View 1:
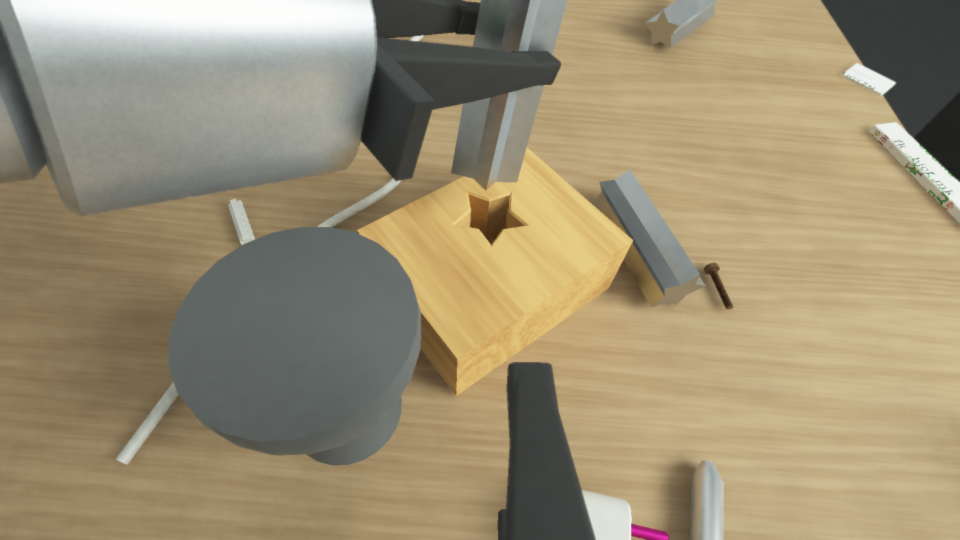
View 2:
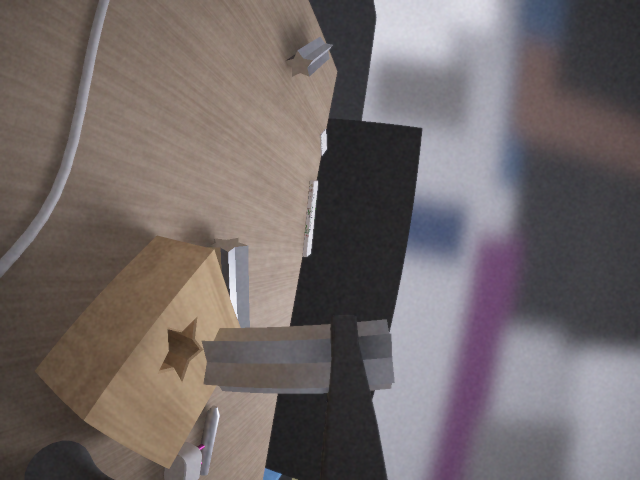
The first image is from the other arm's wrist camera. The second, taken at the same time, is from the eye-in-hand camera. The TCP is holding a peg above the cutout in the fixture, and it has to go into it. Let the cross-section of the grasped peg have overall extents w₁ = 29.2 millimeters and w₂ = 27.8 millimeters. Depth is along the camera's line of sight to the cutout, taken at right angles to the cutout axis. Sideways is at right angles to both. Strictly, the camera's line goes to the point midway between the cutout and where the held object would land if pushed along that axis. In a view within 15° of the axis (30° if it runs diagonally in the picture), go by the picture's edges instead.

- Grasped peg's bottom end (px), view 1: (483, 172)
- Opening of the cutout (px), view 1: (490, 215)
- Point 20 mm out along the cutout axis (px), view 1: (493, 185)
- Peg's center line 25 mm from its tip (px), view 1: (495, 118)
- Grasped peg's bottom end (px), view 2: (216, 360)
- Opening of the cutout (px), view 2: (182, 350)
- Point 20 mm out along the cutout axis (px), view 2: (216, 364)
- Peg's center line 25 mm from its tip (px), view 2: (270, 361)
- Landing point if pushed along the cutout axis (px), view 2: (176, 343)
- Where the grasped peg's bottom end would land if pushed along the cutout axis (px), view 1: (480, 206)
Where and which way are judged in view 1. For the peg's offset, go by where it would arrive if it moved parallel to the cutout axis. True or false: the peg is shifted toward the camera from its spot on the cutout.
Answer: False
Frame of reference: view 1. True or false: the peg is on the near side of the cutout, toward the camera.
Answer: False
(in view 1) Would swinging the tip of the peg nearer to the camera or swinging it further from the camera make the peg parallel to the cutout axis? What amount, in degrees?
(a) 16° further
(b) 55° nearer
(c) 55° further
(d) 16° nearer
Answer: a
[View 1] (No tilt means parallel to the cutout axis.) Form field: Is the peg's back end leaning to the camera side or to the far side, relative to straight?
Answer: The back end leans 16° to the far side.
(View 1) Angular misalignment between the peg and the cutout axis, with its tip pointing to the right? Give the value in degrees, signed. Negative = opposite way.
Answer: -7
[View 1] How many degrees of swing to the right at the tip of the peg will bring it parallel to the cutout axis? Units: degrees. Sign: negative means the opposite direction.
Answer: 7
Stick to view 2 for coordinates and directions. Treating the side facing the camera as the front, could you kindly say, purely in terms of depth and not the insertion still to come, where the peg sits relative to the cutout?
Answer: In front of it
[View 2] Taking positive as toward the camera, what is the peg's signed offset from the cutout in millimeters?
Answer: +6.3 mm
